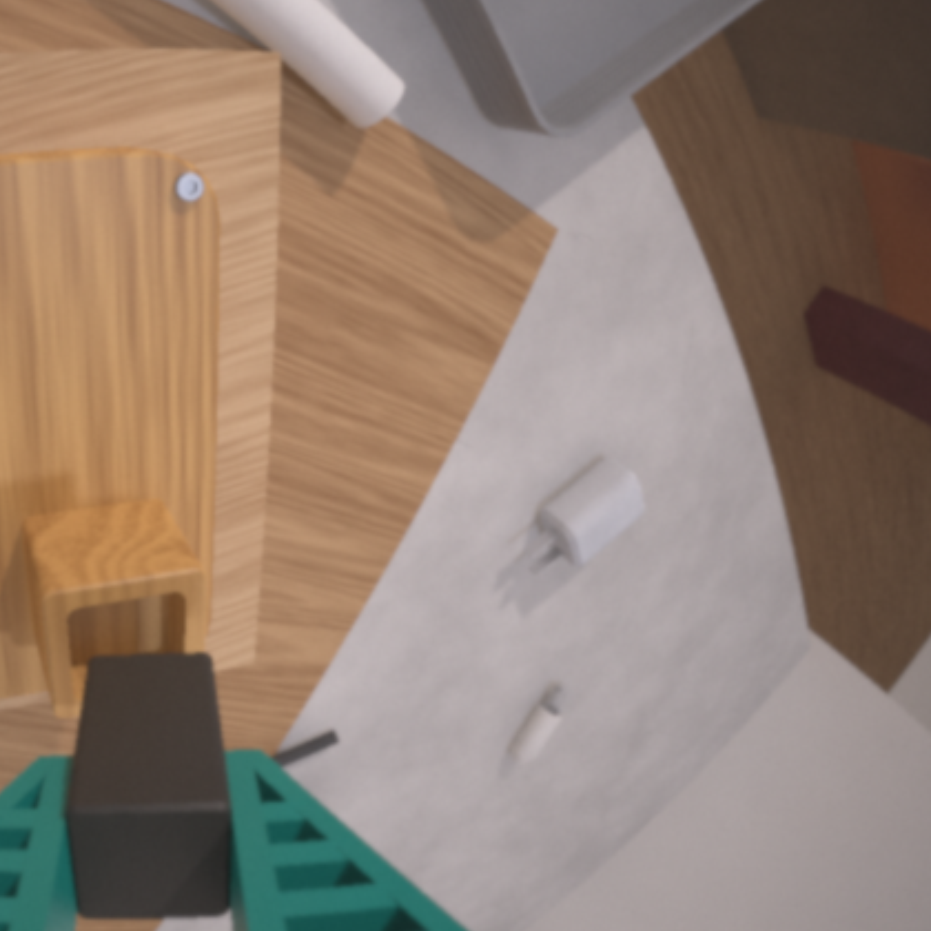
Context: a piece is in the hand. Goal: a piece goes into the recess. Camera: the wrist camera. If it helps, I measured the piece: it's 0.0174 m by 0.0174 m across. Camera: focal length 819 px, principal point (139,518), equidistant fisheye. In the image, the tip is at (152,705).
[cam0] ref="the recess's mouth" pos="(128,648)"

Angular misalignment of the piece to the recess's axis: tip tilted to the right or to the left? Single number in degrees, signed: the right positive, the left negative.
12
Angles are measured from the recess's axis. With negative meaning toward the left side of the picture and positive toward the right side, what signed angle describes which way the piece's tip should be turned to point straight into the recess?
-12°
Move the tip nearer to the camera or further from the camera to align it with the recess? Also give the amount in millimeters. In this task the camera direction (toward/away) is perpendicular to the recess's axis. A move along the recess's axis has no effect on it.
0.2 mm nearer
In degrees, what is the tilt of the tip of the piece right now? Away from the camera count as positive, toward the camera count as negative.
+15°
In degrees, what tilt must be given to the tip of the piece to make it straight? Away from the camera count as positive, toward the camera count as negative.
-15°
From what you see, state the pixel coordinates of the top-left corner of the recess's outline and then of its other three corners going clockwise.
(65,609), (186,590), (184,682), (74,702)
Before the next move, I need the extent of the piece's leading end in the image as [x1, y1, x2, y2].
[91, 653, 209, 752]
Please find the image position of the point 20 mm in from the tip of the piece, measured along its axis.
(151,790)
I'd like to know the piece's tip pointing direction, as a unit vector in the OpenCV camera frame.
[0.02, -0.32, 0.95]
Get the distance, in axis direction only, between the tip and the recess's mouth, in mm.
13.4
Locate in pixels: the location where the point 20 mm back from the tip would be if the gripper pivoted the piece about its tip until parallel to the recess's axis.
(194,807)
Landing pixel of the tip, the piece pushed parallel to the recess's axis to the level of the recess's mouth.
(129,649)
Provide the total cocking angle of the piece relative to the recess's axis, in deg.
19
